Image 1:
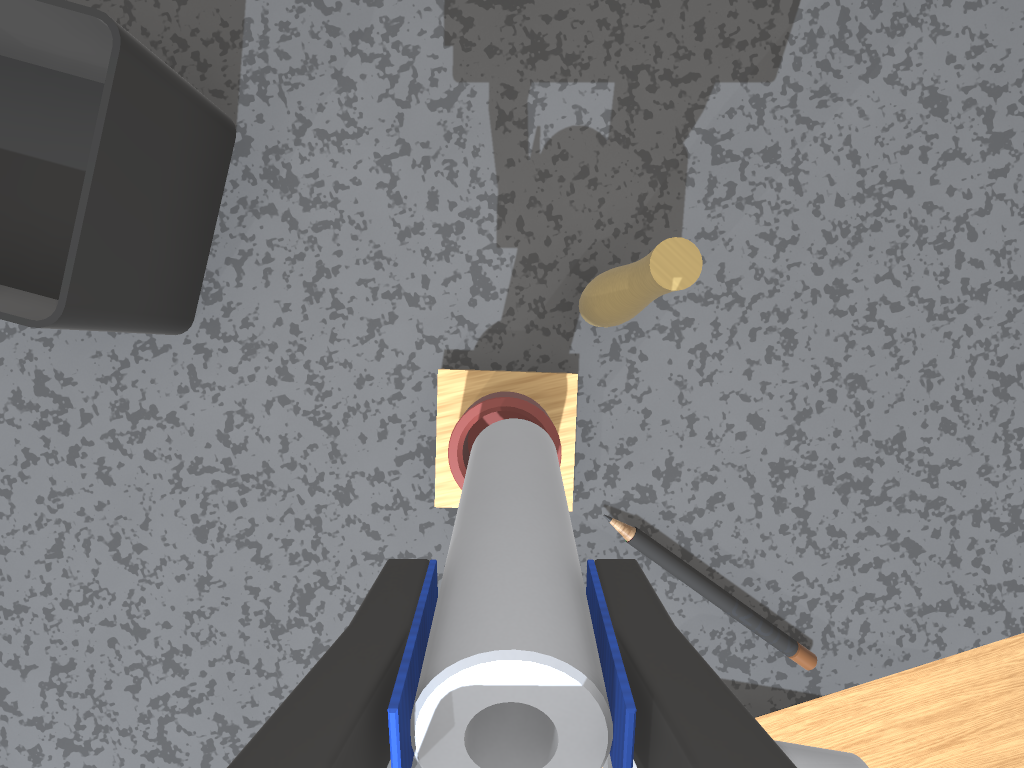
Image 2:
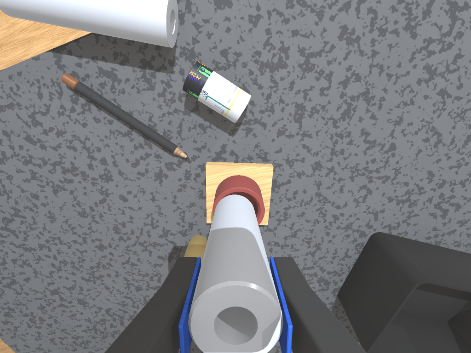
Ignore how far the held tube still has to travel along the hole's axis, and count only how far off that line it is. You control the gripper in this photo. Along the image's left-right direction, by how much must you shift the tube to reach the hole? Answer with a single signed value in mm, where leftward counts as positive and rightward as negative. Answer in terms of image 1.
+4 mm
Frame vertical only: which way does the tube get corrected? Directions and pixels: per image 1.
Toward the top
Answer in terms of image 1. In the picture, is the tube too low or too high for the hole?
It's too low in the picture.
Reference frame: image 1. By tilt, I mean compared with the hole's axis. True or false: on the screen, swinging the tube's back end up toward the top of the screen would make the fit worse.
False
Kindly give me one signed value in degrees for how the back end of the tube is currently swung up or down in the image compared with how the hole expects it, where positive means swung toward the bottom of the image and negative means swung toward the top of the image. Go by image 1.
+11°
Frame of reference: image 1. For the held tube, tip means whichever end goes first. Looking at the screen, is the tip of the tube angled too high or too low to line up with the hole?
Too high
